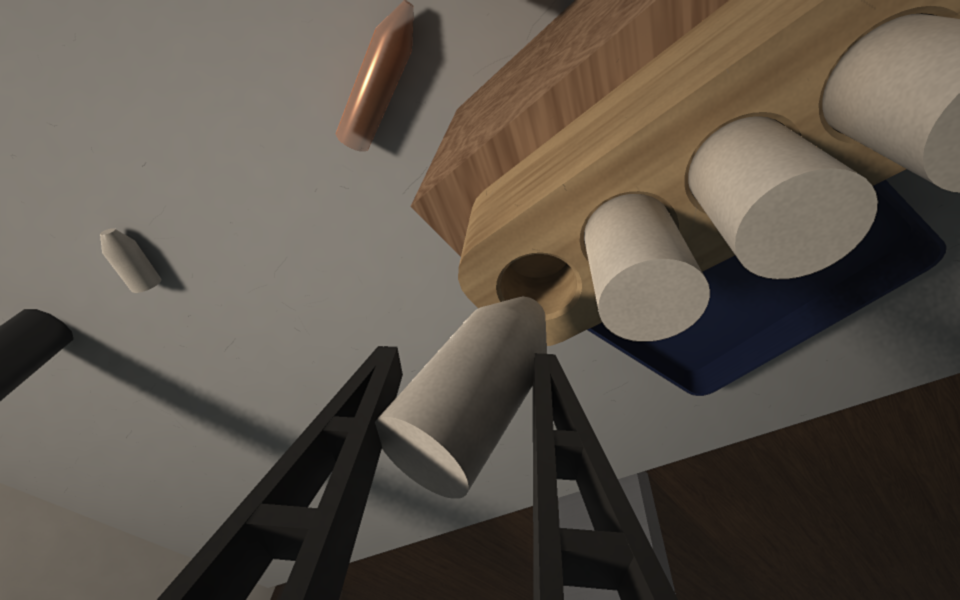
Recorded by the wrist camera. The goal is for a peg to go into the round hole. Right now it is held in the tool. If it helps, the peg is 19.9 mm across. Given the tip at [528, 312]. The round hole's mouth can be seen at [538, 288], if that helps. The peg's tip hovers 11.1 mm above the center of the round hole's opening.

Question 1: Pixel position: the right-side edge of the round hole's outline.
[577, 288]
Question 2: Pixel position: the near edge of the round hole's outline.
[538, 256]
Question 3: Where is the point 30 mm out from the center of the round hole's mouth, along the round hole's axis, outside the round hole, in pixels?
[541, 375]
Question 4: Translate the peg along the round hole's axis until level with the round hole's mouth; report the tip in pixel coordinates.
[528, 284]
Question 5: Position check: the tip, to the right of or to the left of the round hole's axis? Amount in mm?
left, 2.6 mm
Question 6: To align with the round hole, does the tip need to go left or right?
right
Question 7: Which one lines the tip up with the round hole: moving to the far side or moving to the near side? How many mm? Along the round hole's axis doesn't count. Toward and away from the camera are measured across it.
far side, 1.3 mm
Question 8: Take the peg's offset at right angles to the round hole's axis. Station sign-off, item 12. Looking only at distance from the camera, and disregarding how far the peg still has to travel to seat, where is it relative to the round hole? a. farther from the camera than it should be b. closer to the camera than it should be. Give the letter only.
b
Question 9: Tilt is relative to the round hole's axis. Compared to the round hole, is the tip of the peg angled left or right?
Right.
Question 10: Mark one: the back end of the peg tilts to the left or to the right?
left
